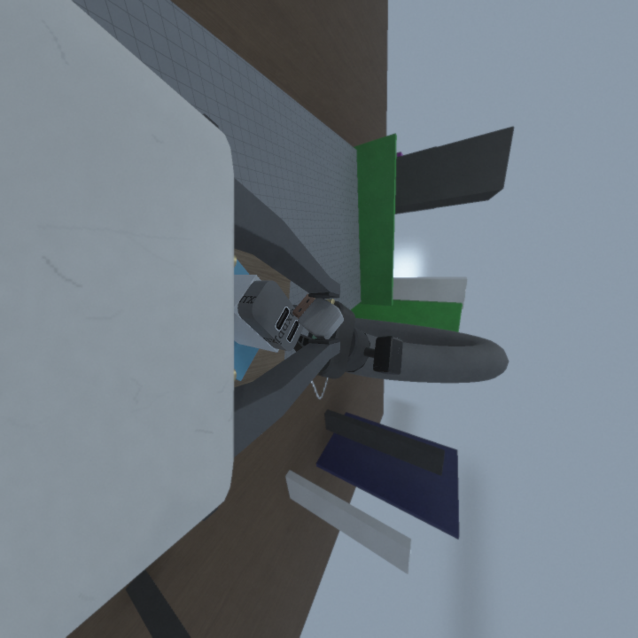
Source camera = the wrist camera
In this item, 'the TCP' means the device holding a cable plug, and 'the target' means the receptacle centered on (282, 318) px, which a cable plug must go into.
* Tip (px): (301, 304)
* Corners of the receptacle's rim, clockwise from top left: (286, 306), (289, 311), (279, 331), (274, 326)
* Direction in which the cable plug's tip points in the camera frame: [-0.69, -0.50, 0.53]
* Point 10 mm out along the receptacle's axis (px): (291, 319)
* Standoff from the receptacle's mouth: 20.5 mm
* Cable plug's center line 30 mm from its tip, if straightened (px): (335, 307)
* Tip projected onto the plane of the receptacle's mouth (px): (282, 303)

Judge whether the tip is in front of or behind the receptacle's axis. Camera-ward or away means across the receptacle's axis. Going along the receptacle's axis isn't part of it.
In front

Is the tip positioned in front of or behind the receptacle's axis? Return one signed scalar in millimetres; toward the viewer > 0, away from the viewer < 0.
2.8

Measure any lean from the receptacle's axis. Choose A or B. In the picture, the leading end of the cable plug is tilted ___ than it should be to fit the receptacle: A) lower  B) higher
B

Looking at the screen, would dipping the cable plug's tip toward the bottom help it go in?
Yes

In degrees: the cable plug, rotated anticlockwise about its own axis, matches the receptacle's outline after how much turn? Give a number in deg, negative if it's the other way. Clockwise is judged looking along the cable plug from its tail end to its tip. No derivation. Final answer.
-10

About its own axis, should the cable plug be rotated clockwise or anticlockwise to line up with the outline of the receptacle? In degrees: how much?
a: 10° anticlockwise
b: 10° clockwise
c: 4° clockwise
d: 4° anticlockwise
b

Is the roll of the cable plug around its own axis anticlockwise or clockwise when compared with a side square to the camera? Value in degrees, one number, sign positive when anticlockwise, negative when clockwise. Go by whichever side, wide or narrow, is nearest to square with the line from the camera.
-7

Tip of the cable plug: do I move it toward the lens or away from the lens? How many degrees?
Toward the lens, 6°

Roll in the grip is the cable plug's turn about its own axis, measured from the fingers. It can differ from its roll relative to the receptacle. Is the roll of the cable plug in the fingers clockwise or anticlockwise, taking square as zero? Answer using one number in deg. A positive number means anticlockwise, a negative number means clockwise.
-28
